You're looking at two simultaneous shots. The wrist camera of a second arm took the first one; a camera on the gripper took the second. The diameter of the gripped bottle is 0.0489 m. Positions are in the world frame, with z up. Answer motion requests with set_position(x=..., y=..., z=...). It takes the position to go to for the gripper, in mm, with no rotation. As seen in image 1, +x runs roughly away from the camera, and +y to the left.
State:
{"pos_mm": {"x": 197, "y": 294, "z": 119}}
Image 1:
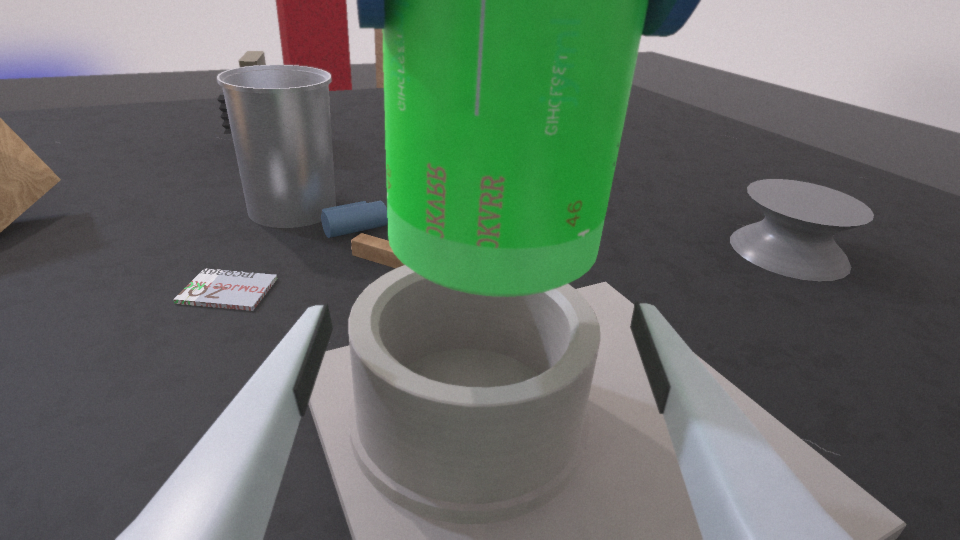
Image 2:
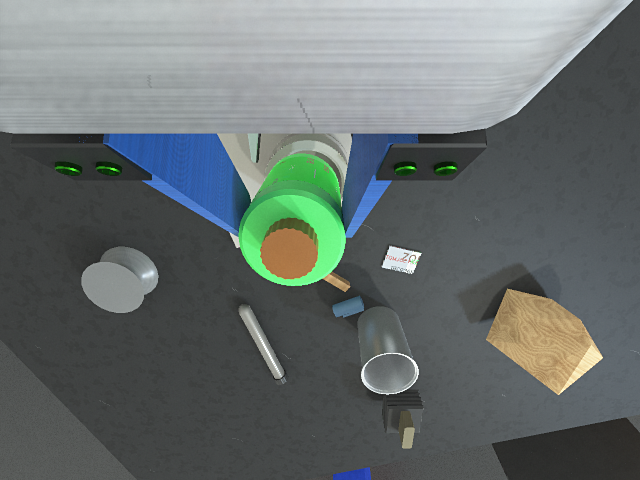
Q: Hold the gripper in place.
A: set_position(x=197, y=294, z=119)
